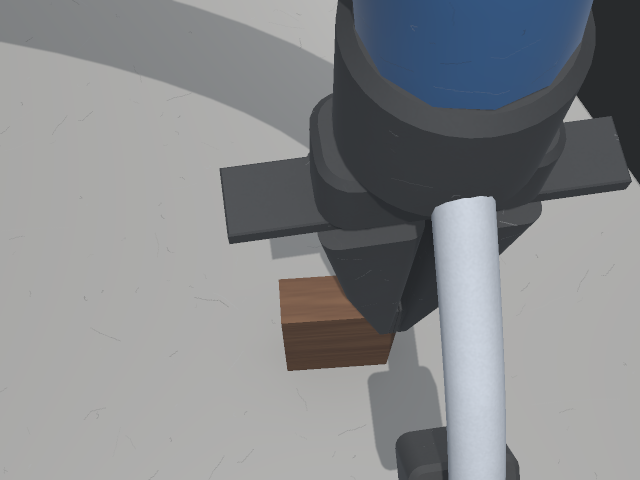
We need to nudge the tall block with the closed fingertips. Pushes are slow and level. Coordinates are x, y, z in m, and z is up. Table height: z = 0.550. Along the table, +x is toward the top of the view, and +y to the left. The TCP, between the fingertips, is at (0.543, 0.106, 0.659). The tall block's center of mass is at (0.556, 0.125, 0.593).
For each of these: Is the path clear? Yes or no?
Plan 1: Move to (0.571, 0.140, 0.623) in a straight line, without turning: No
